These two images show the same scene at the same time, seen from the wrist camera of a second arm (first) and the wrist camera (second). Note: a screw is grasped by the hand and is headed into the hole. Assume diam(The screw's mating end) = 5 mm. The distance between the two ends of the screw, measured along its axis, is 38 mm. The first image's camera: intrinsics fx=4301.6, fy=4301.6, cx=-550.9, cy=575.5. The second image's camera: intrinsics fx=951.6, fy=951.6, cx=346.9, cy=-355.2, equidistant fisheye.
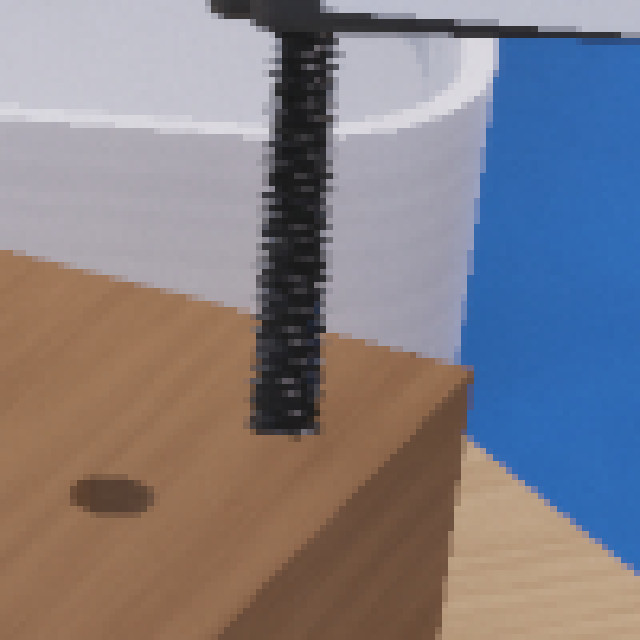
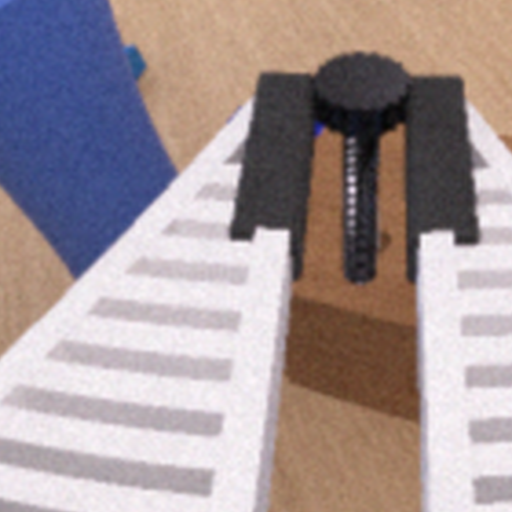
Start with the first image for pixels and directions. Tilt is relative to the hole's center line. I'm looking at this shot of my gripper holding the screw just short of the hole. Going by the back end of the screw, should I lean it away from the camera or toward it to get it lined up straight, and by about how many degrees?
Toward the camera, 20°
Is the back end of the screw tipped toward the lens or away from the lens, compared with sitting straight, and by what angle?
Away from the lens, 20°
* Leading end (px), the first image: (283, 432)
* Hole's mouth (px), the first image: (112, 496)
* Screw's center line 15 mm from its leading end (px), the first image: (297, 198)
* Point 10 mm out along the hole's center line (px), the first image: (123, 358)
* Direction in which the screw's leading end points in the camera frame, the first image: [-0.02, 0.99, 0.17]
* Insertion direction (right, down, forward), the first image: [0.00, 0.87, 0.49]
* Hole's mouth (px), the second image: (373, 243)
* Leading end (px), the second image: (359, 274)
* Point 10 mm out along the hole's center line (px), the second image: (351, 202)
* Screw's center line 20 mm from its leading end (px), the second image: (360, 180)
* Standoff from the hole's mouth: 5.0 mm
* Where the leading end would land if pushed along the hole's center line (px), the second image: (371, 293)
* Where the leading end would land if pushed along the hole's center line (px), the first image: (276, 501)
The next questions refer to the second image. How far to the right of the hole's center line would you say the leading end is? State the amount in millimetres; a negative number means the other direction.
-4.0
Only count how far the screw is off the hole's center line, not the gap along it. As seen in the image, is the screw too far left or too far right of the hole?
Too far left
